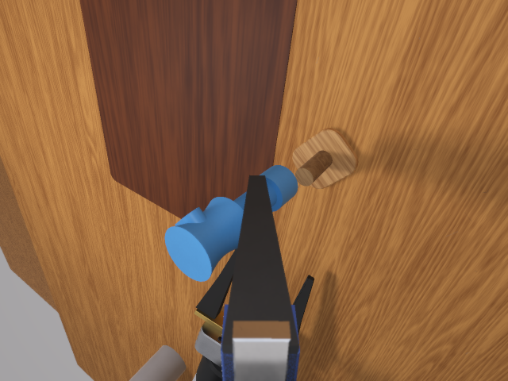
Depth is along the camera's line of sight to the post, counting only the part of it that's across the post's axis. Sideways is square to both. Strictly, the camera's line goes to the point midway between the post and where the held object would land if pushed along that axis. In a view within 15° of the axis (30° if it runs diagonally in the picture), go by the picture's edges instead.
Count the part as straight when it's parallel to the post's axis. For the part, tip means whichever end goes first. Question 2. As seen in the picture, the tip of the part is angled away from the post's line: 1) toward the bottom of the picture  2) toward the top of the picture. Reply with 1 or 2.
1
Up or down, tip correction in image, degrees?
Up 2°
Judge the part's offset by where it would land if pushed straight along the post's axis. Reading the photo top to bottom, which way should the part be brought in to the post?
Toward the bottom
